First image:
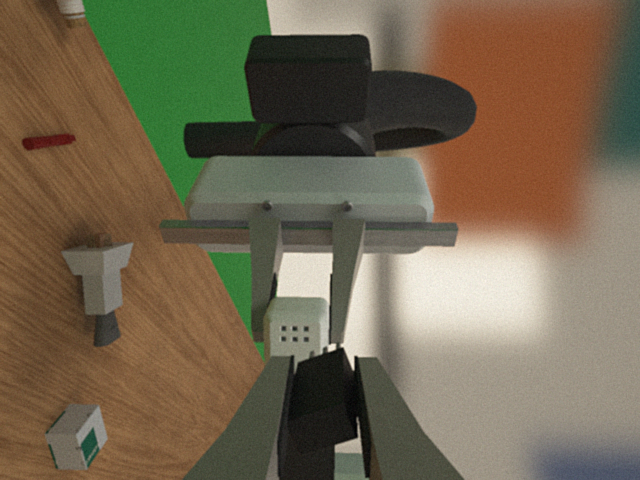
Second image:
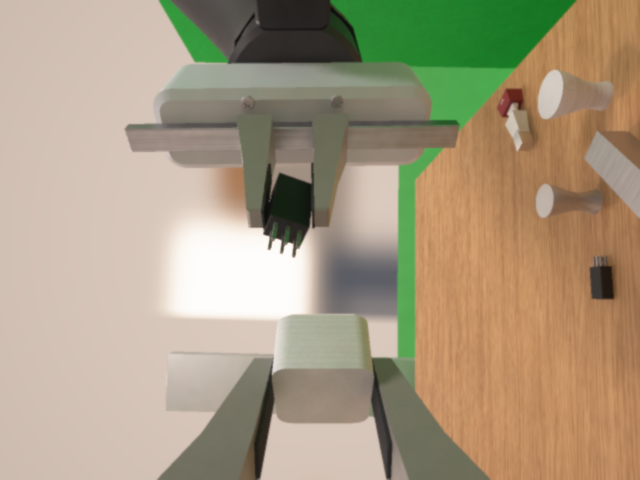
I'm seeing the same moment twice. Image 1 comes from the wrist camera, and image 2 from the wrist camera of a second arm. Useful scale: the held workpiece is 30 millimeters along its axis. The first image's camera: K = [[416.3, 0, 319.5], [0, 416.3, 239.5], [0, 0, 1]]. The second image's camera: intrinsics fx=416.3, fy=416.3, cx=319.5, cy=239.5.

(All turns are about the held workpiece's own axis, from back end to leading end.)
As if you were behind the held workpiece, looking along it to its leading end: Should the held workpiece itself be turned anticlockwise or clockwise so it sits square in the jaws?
Clockwise
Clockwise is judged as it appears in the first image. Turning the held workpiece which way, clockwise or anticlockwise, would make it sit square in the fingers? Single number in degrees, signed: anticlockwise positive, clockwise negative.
-22
